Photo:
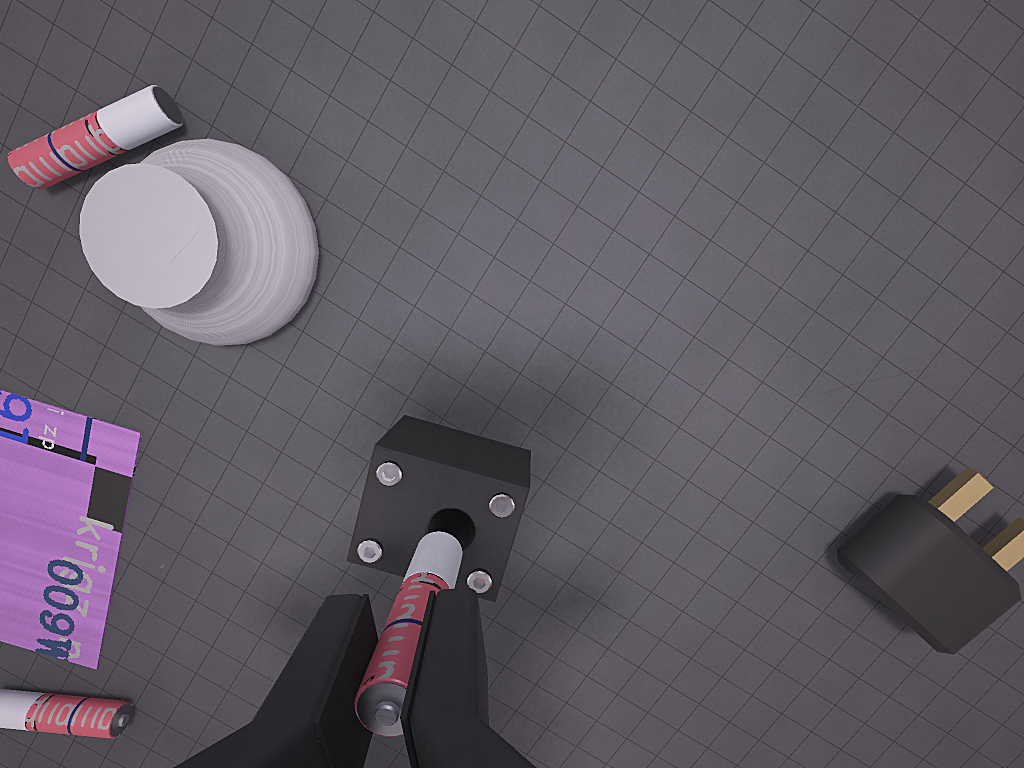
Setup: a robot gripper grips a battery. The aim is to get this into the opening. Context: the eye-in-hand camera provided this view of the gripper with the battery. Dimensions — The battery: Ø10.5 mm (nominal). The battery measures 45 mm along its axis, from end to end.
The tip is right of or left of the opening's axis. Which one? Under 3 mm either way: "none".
none
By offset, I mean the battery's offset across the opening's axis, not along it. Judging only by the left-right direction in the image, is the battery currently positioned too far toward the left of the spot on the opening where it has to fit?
Yes
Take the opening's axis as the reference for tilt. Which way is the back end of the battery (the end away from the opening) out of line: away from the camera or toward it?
Away from the camera
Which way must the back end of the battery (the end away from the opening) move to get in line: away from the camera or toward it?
Toward it
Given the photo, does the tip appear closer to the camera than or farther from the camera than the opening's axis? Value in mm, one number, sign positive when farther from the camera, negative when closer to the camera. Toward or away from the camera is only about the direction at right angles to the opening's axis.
+1
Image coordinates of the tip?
[439, 551]
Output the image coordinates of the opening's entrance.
[451, 531]
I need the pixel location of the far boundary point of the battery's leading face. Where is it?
[433, 569]
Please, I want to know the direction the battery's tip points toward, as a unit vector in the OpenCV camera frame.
[0.03, -0.22, 0.97]
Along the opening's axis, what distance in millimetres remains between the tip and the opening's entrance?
10 mm
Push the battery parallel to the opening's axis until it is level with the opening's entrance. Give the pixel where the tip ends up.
[446, 532]
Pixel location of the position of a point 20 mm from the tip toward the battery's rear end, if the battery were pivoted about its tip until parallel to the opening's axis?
[421, 602]
